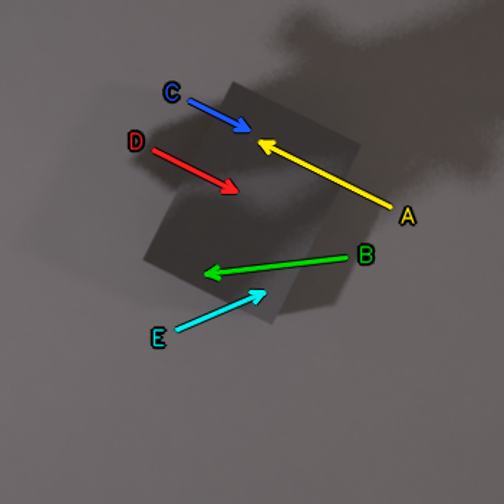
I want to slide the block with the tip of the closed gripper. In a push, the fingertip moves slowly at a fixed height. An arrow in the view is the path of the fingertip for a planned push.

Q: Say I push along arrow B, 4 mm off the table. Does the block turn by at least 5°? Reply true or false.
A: true
